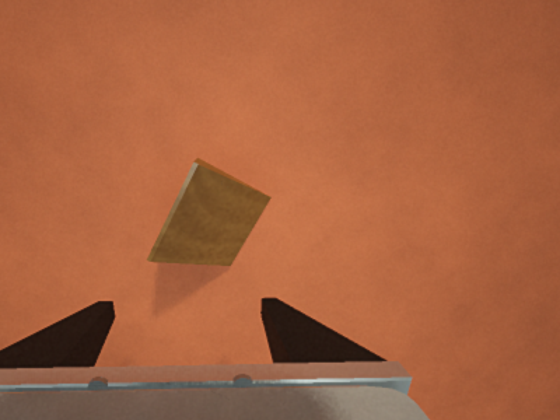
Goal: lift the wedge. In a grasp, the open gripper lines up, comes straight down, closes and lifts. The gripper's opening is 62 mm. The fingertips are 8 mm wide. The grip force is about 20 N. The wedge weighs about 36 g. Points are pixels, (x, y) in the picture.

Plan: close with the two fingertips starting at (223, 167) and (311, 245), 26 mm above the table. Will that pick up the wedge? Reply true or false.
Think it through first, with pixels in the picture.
Way in: a finger hits the wedge at (212, 171).
Answer: false
